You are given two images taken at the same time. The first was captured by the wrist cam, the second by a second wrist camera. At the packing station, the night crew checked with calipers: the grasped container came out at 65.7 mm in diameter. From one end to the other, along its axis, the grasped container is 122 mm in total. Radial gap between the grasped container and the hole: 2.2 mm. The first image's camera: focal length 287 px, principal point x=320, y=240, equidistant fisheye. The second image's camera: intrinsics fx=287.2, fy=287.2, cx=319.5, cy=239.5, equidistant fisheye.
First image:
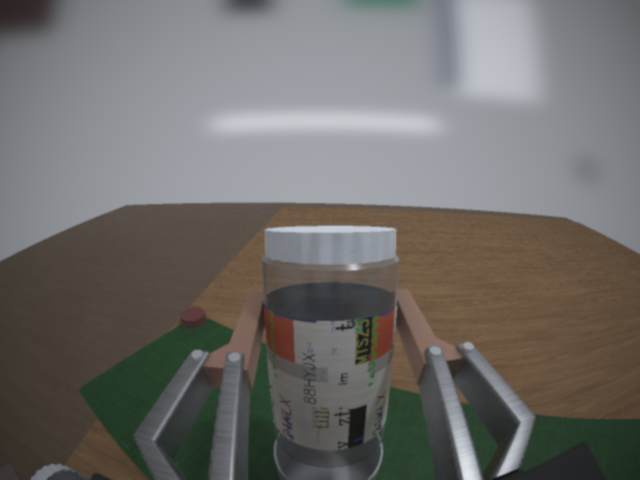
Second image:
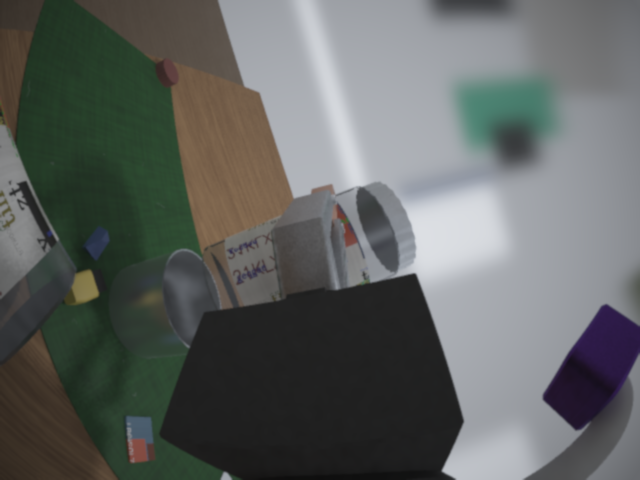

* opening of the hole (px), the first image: x=328, y=447
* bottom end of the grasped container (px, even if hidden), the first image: x=329, y=430
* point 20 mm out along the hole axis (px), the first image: x=329, y=433
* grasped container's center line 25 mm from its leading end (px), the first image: x=329, y=400
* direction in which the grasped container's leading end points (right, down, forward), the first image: [0.01, 1.00, 0.09]
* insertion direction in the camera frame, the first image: [0.00, 0.94, 0.33]
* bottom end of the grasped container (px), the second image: x=224, y=293
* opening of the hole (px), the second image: x=195, y=300
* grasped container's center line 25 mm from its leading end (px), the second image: x=258, y=279
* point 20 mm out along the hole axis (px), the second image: x=220, y=294
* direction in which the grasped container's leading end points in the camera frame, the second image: [-0.92, 0.38, -0.12]
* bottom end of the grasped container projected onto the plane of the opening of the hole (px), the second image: x=195, y=300
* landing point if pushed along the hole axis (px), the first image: x=328, y=448
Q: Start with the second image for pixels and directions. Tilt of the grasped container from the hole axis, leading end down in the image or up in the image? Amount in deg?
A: 8.5° down
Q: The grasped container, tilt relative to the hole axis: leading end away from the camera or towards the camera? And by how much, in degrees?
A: 11.5° towards
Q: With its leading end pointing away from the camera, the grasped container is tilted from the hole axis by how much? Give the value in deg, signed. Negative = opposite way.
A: -11.5
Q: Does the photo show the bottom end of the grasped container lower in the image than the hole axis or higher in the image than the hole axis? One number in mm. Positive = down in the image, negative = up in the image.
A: 0.1
